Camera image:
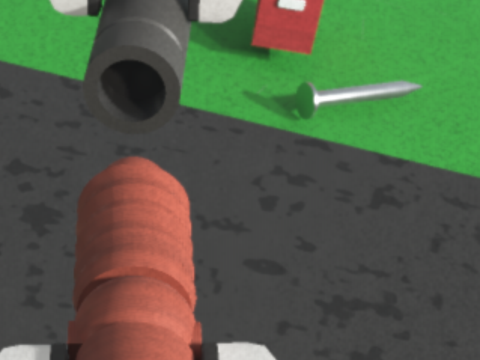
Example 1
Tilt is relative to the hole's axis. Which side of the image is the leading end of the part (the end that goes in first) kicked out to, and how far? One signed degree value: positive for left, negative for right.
6°

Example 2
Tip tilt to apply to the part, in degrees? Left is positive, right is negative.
-6°

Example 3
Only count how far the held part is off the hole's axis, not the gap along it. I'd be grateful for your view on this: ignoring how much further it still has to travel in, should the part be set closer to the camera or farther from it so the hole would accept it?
closer

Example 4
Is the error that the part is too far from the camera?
Yes

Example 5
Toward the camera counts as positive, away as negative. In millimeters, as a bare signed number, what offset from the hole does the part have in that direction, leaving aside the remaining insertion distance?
-2

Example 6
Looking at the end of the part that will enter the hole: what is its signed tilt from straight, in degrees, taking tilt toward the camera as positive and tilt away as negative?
-2°

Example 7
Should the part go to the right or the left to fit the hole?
It should go to the left.
